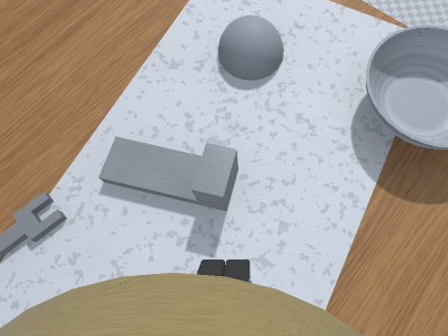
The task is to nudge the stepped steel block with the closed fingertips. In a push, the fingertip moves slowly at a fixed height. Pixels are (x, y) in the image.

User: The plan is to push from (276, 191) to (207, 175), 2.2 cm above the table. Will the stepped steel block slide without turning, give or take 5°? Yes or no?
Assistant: Yes
